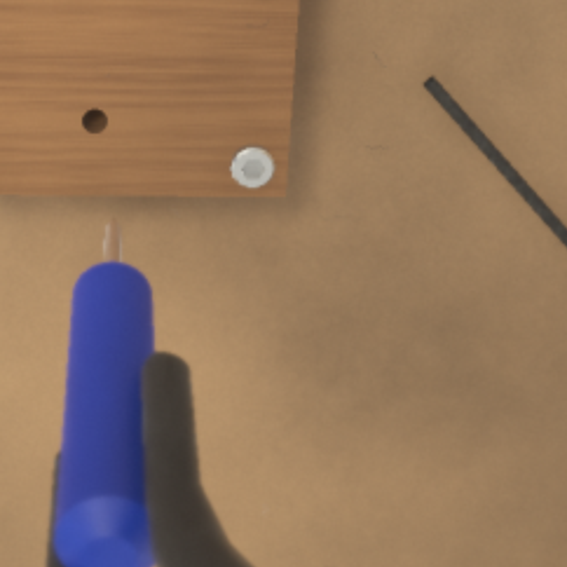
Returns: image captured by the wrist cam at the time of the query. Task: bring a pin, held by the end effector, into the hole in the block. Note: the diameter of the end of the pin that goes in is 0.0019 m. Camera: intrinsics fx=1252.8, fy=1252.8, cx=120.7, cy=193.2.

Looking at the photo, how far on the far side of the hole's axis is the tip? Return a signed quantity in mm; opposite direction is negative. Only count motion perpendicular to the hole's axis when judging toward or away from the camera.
-5
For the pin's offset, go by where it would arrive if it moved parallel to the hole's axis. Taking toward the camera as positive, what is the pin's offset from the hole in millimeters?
5 mm
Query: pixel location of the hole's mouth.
[94, 121]
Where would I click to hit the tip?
[113, 218]
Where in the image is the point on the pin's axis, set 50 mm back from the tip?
[109, 486]
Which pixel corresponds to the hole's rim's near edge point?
[95, 109]
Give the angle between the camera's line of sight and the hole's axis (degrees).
21°
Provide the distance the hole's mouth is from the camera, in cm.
19.0 cm
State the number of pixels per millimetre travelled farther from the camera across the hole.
6.2
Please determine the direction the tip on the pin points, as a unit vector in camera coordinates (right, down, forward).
[0.00, -0.41, 0.91]
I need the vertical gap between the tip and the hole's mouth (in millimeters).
45 mm
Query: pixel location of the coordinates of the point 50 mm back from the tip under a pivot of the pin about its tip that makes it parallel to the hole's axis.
[109, 486]
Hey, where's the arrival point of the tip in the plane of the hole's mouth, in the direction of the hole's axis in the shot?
[115, 88]
